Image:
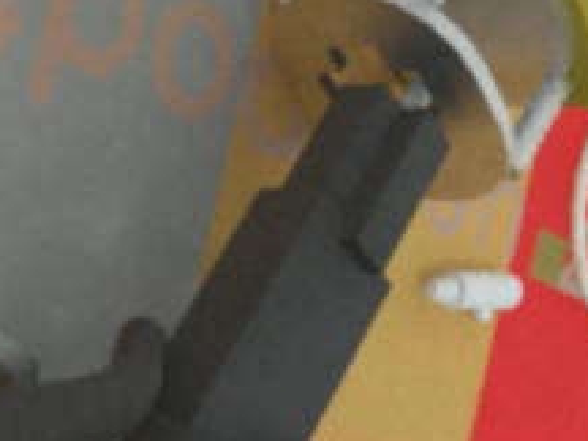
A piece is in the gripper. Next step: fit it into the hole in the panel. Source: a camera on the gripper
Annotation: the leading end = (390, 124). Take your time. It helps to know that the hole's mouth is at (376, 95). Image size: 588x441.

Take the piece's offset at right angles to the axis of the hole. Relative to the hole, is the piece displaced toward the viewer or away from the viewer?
Toward the viewer

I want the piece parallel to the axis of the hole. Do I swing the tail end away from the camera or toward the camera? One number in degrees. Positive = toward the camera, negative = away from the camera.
1

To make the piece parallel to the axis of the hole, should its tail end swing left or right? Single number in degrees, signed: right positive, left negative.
-3

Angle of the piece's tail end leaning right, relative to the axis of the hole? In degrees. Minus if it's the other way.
3

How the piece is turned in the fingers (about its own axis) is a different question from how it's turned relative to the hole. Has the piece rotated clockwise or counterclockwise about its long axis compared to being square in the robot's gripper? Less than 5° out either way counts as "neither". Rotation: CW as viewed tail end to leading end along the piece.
clockwise

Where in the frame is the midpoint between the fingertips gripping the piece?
(227, 399)

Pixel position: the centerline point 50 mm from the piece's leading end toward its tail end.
(243, 386)

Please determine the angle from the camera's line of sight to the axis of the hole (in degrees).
55°

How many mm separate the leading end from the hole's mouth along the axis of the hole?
4.3 mm

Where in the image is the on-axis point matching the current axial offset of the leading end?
(363, 114)

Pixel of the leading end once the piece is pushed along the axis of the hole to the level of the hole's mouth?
(403, 105)

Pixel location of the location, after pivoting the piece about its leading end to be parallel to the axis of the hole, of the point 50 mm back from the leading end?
(229, 374)
